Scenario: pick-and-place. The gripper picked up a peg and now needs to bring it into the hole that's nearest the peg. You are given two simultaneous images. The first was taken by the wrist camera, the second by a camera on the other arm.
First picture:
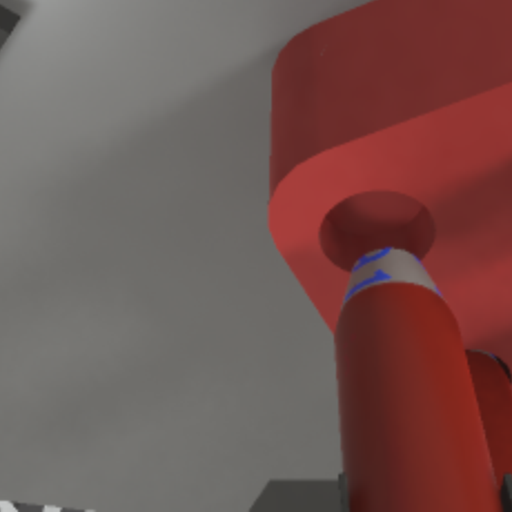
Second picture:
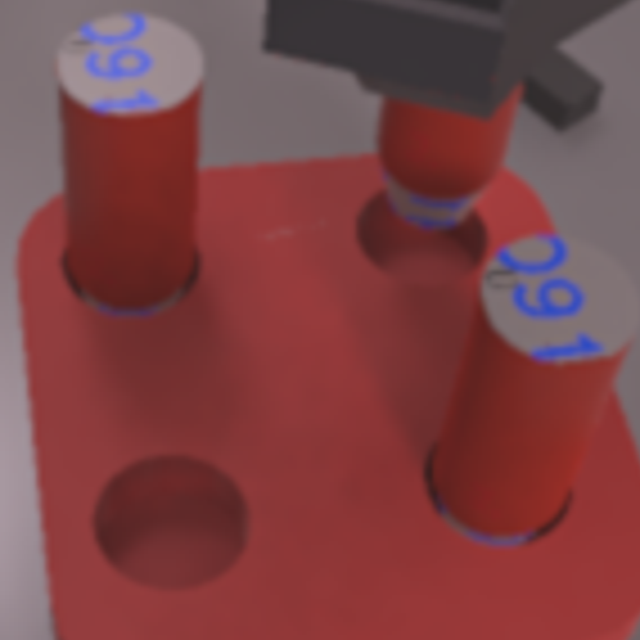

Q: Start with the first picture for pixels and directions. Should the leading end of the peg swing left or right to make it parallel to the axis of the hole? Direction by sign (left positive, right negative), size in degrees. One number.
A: 0.4

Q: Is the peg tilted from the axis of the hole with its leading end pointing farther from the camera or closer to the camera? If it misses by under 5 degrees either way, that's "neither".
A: neither
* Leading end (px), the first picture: [387, 275]
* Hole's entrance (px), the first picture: [377, 234]
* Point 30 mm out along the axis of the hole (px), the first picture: [413, 471]
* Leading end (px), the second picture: [429, 197]
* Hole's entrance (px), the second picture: [422, 232]
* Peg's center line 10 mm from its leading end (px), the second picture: [442, 134]
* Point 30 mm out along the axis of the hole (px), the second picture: [462, 38]
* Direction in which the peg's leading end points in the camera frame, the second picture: [-0.04, 0.68, 0.73]
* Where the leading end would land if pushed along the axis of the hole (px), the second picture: [421, 236]
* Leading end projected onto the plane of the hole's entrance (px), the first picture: [381, 234]
